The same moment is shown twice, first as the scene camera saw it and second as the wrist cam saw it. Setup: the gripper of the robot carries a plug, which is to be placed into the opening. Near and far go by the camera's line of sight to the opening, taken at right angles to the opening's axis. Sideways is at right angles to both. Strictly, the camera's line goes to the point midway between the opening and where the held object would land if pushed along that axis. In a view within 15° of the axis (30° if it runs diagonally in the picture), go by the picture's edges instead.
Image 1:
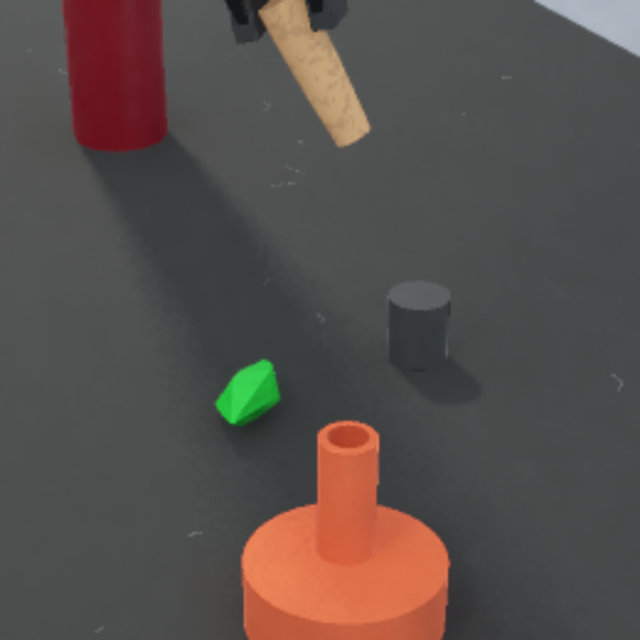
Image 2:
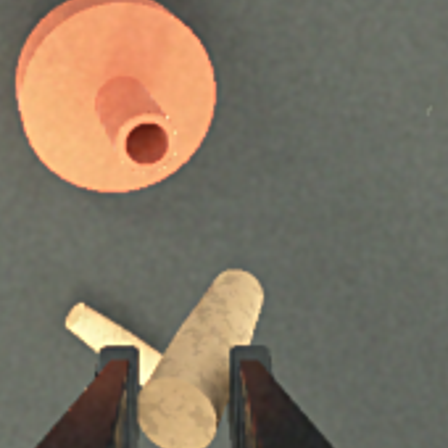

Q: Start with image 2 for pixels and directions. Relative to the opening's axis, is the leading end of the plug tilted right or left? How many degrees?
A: Right, 27°
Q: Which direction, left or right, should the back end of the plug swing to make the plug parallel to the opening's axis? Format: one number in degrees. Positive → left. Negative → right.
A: -27
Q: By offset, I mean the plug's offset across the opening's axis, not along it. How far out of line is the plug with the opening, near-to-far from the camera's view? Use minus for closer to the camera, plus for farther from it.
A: -1.1 mm
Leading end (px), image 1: (354, 136)
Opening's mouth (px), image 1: (348, 436)
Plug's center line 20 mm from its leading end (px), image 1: (314, 62)
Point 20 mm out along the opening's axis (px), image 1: (349, 372)
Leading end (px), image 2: (237, 293)
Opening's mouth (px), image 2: (147, 143)
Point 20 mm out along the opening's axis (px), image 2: (163, 170)
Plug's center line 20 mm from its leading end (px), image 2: (207, 353)
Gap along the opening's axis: 84.8 mm
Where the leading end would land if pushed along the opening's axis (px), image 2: (145, 140)
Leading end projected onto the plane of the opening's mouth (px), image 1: (347, 434)
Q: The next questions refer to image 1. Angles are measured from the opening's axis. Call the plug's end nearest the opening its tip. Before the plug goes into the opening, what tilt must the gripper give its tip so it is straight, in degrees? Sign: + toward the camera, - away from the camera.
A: -8°
